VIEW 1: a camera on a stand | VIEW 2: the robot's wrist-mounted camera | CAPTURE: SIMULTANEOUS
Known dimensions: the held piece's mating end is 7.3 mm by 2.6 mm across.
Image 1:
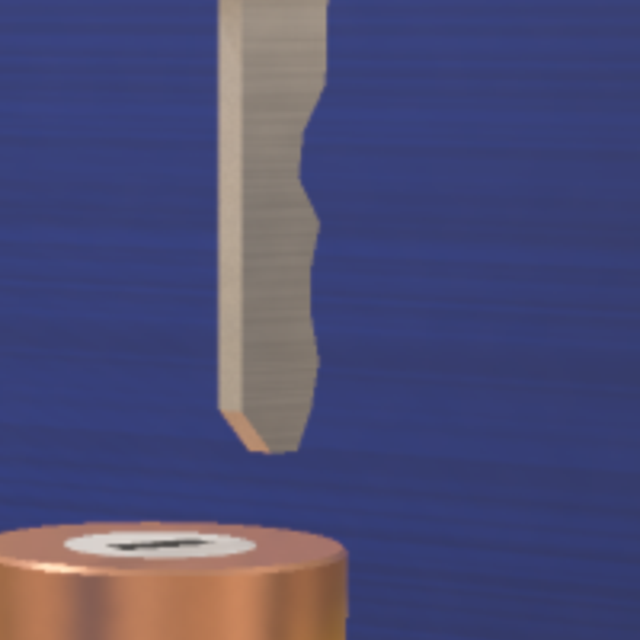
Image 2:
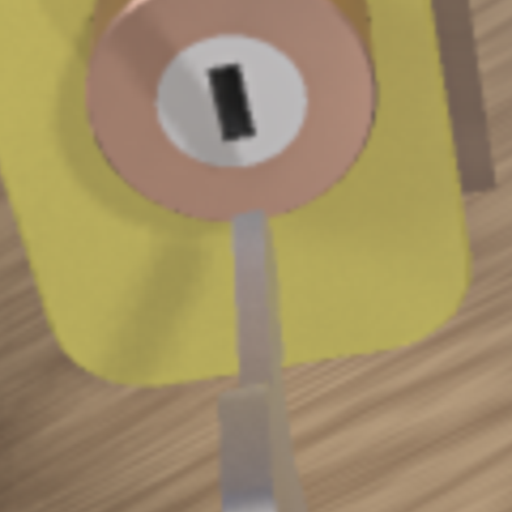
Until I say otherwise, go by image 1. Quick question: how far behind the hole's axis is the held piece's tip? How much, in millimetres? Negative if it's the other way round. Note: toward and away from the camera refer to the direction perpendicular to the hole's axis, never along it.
5.4
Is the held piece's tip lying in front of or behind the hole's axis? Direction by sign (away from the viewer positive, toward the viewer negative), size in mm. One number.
5.4
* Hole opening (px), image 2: (231, 102)
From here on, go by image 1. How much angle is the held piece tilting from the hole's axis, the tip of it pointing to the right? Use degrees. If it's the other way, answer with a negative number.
0.7
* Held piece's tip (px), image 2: (255, 227)
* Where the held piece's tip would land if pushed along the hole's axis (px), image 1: (271, 536)
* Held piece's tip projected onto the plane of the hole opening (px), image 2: (254, 190)
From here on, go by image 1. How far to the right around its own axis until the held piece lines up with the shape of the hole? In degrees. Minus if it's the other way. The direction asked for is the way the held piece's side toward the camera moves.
-1.9
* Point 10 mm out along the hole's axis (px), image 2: (231, 162)
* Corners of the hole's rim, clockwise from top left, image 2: (205, 68), (239, 62), (256, 136), (223, 142)
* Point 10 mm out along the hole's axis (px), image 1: (161, 402)
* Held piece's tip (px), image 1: (273, 450)
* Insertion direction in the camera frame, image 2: [-0.01, -0.61, 0.79]
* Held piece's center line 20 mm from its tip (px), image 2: (262, 362)
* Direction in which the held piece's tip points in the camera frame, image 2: [-0.03, -0.61, 0.79]
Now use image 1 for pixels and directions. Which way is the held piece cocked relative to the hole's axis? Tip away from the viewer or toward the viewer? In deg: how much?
Toward, 1.2 degrees
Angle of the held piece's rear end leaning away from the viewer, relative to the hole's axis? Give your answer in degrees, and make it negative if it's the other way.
1.2
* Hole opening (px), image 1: (159, 545)
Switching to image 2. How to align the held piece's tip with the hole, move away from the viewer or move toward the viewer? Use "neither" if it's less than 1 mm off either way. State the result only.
Toward
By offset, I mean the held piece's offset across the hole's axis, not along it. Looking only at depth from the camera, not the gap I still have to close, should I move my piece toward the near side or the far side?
Toward the near side.
